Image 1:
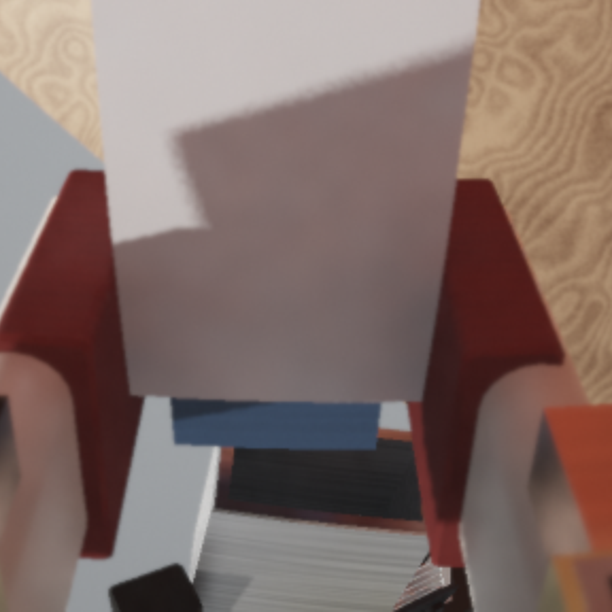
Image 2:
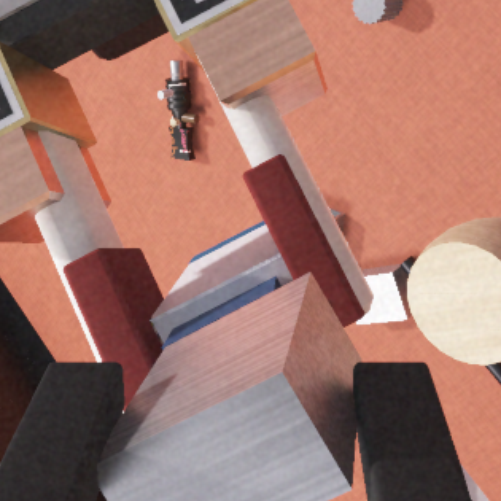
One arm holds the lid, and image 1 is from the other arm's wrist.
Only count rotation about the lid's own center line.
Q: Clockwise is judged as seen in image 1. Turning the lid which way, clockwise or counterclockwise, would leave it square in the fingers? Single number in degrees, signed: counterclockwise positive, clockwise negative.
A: 30
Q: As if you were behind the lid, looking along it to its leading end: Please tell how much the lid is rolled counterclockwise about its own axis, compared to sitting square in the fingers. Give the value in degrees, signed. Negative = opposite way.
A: 30
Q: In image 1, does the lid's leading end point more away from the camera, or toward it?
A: toward
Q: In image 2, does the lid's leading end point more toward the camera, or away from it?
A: away
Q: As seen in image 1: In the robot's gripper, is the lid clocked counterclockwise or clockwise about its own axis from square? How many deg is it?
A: clockwise, 30 deg
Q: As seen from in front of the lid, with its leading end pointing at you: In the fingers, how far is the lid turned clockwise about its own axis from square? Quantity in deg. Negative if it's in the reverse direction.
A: 30
